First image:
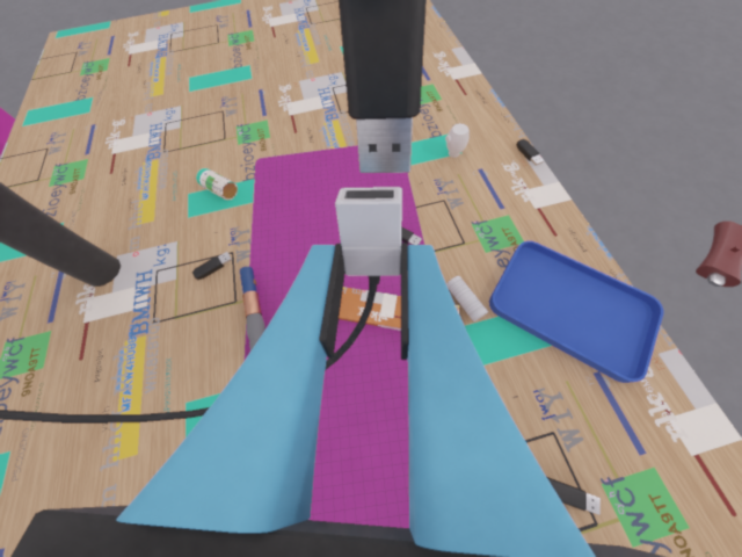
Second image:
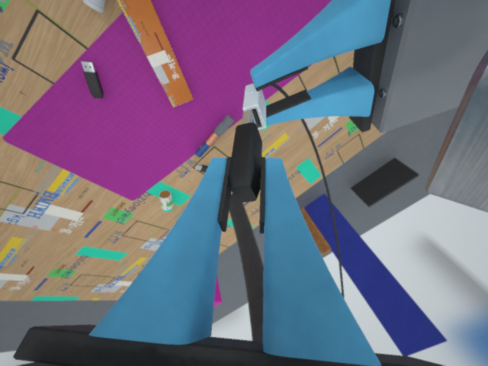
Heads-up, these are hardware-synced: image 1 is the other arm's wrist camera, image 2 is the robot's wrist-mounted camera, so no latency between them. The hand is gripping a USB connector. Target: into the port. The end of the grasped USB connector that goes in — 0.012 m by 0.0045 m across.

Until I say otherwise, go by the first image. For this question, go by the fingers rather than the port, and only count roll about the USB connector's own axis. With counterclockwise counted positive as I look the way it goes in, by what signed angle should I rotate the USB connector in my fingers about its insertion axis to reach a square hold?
-14°
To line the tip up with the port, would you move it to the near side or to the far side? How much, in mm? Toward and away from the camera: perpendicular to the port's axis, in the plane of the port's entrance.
0 mm
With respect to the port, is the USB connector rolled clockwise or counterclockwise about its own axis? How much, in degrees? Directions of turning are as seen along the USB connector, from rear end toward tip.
2 degrees clockwise
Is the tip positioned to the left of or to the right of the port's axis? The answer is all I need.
right
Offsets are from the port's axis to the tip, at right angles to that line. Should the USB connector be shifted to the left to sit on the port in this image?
Yes
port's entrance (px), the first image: (369,194)
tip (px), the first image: (385,169)
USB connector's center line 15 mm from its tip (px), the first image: (384,97)
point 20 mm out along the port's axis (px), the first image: (363,104)
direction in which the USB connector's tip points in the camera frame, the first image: [0.05, 0.75, 0.65]
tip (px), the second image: (250,119)
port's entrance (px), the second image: (254,119)
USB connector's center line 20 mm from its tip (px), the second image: (248,146)
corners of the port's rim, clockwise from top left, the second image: (246,110), (255,108), (262,126), (253,128)
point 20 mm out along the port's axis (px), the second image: (253,143)
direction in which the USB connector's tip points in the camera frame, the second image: [0.08, -0.81, 0.58]
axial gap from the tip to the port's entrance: 6 mm
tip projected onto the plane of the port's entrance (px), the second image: (251,113)
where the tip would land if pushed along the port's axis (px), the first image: (386,193)
